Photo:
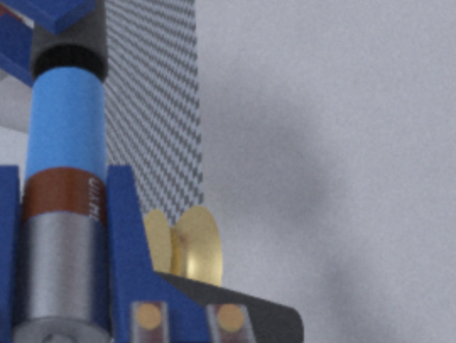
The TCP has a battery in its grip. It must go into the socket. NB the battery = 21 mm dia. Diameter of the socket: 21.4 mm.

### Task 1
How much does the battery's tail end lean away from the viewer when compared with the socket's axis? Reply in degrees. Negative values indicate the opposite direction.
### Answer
0
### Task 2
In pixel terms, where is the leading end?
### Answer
(68, 92)
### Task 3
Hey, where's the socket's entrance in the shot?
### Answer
(68, 70)
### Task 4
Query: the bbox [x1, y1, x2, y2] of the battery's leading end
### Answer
[32, 66, 104, 116]
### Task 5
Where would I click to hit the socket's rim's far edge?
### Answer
(68, 95)
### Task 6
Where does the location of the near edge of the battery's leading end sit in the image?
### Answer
(69, 66)
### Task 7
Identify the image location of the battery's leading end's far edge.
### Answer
(67, 116)
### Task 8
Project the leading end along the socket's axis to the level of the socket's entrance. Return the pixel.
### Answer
(69, 70)
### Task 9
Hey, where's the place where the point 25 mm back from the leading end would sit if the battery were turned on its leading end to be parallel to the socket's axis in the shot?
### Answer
(66, 161)
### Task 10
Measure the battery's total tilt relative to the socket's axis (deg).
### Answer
0
